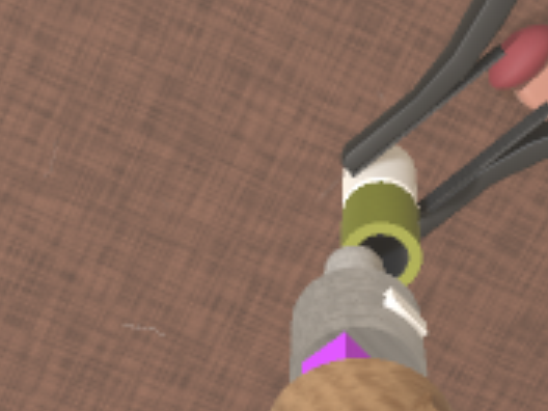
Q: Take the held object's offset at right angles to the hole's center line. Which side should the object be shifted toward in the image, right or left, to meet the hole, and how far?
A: Right, 4.1 mm
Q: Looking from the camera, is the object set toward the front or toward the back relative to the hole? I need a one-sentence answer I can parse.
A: It is set toward the front.
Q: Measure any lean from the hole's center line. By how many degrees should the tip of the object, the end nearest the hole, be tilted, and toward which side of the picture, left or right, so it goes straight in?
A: 1.6° to the right
